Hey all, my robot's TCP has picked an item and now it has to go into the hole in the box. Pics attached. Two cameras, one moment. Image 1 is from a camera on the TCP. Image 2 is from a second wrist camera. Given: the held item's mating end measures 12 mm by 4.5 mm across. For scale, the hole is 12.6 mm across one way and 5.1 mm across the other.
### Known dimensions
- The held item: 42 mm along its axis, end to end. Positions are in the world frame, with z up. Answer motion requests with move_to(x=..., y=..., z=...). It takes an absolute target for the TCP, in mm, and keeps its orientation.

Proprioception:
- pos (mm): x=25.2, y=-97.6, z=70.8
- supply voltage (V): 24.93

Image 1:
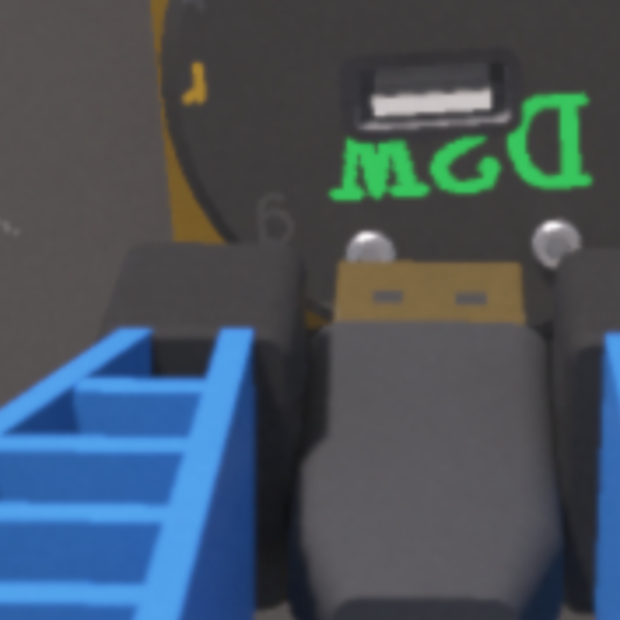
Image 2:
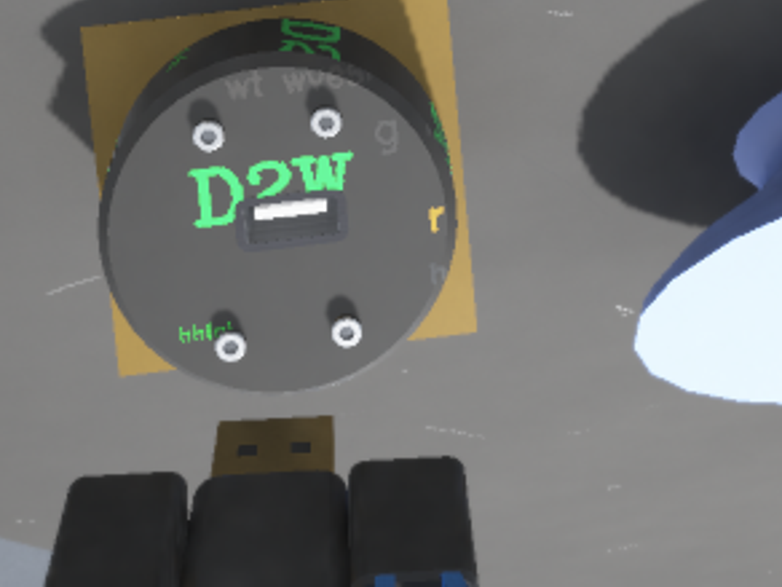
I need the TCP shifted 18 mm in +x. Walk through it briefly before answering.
Now at x=25.2, y=-97.6, z=70.8
Move by x=18.0, y=0.0, z=0.0
x: 25.2 + 18.0 = 43.2
y: -97.6 + 0.0 = -97.6
z: 70.8 + 0.0 = 70.8
=> move_to(x=43.2, y=-97.6, z=70.8)

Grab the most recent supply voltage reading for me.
24.93 V
